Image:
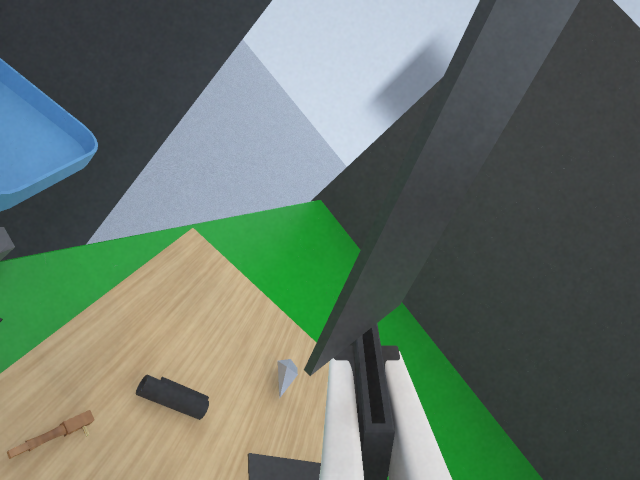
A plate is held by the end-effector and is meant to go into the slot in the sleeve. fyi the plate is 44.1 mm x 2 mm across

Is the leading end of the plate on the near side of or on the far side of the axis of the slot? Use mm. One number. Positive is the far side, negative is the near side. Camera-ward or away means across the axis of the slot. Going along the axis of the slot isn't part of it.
-1
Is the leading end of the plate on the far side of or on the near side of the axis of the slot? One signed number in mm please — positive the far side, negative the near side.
-1
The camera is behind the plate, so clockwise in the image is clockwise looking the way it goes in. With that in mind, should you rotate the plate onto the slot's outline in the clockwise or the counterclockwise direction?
Rotate it in the counterclockwise direction.
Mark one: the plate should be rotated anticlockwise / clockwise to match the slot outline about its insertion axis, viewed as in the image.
anticlockwise
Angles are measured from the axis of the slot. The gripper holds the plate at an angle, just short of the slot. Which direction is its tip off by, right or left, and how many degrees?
Left, 19 degrees
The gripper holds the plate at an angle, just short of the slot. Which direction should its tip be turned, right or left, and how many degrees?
Right, 19 degrees
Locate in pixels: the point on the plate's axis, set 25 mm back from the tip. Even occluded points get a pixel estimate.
[399, 258]
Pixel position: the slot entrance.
[368, 345]
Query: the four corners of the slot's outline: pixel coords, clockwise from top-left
[357, 292], [366, 292], [385, 423], [372, 423]
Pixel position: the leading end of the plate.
[359, 332]
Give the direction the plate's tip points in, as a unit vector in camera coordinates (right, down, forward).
[-0.33, 0.81, 0.49]
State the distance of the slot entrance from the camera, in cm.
11.0 cm
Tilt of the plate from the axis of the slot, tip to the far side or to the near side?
Near side
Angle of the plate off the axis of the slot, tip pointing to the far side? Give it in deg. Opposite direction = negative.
-3
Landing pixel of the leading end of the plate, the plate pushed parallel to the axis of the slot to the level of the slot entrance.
[358, 346]
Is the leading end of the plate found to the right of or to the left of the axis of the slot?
Left
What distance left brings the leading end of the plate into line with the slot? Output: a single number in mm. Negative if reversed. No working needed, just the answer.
-3
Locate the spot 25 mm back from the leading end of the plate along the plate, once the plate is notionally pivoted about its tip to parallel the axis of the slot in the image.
[364, 254]
